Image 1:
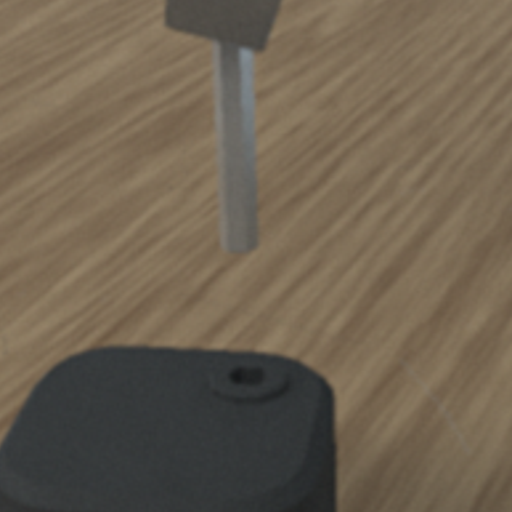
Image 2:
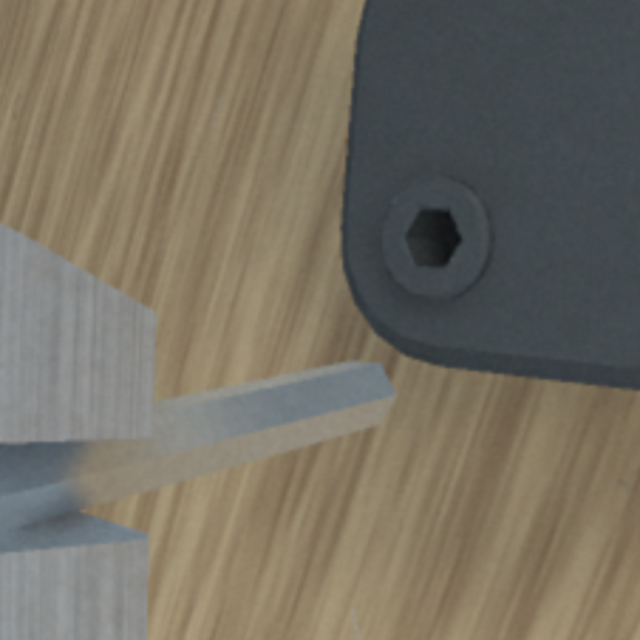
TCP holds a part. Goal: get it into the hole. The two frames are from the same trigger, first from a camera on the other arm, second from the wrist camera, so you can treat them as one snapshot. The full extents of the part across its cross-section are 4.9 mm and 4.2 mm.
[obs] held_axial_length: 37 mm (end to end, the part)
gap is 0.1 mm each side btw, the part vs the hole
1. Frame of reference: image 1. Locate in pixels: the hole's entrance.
[248, 374]
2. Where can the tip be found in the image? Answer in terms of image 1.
[239, 249]
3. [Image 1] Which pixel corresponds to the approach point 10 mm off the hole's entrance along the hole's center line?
[245, 299]
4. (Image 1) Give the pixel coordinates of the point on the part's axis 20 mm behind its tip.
[233, 91]
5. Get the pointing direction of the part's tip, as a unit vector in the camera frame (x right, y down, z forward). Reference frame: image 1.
[0.05, 0.95, 0.29]
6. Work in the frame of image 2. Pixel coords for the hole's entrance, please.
[430, 238]
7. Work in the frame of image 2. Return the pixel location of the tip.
[368, 391]
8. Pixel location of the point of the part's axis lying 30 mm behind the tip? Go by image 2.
[57, 468]
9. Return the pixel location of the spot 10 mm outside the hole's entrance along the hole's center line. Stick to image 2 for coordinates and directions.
[360, 228]
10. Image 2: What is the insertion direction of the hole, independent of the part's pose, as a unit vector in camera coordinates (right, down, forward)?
[0.55, 0.02, 0.83]
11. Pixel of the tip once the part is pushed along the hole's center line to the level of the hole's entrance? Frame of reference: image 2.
[447, 386]
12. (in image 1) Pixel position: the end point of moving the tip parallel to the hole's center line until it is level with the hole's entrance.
[242, 330]
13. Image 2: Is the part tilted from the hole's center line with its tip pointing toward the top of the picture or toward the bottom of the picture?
up
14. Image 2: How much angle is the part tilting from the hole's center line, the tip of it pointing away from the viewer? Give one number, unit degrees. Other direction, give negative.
1
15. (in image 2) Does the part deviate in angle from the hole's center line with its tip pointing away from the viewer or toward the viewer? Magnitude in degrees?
away, 1°
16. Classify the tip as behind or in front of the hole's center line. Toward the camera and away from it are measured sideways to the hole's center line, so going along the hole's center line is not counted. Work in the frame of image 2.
in front
